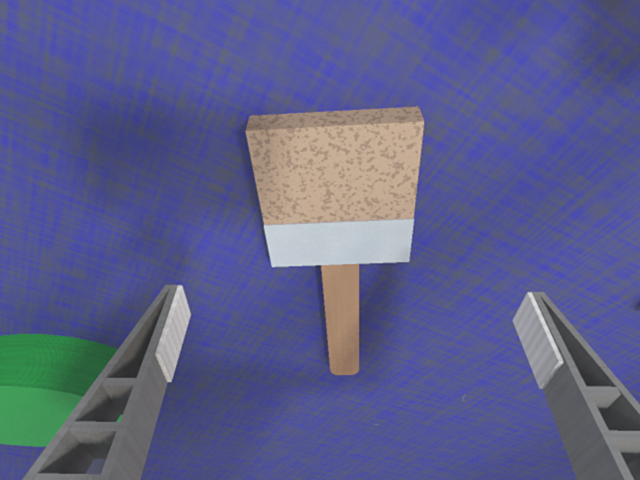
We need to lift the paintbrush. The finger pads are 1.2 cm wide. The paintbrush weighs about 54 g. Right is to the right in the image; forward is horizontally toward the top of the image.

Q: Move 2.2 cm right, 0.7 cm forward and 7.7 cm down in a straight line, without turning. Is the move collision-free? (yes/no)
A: no
